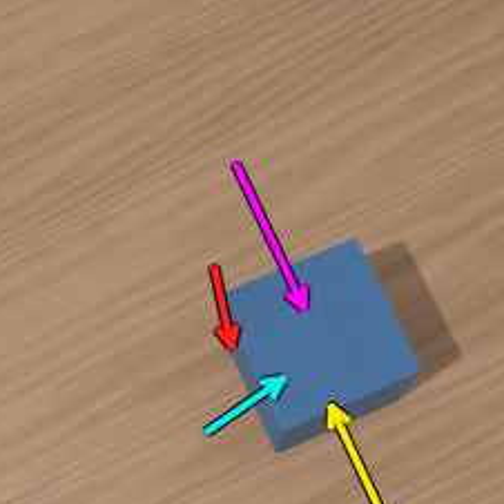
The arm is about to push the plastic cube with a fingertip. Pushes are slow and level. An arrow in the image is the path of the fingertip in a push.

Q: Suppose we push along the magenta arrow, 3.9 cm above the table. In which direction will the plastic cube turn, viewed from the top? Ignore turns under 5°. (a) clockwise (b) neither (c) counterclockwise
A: b
